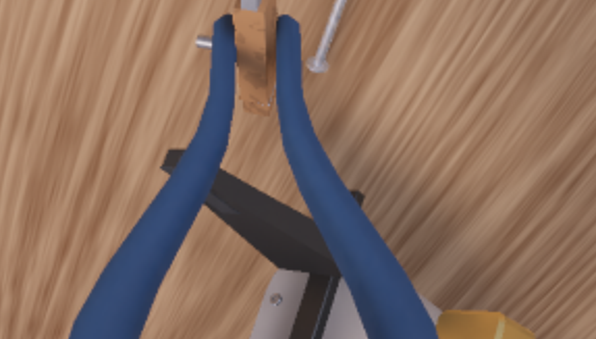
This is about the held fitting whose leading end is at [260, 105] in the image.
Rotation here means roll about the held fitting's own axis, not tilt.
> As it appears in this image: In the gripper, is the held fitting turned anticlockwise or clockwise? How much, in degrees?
15° clockwise
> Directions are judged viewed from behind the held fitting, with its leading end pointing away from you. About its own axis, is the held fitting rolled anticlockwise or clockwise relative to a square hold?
clockwise
